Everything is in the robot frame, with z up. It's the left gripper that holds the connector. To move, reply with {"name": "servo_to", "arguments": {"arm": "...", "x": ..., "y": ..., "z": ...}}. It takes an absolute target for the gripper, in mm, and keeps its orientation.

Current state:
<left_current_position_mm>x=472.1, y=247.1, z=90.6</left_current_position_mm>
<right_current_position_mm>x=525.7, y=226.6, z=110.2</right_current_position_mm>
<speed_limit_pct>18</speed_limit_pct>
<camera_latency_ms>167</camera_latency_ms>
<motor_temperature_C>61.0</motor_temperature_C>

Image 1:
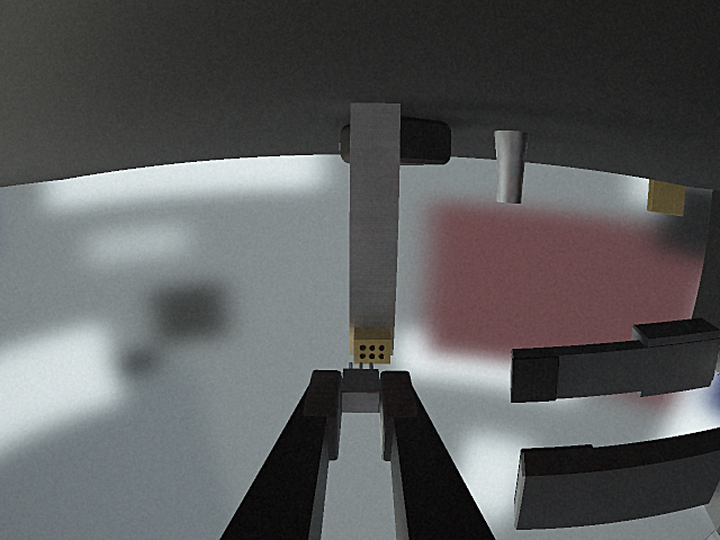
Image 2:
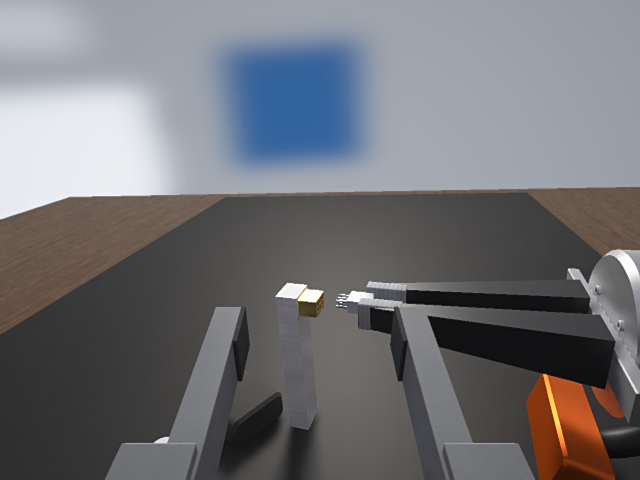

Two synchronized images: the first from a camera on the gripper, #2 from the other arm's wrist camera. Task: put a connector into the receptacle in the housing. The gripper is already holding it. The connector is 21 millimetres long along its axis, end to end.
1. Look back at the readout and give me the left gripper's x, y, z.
x=472.1, y=247.1, z=90.6
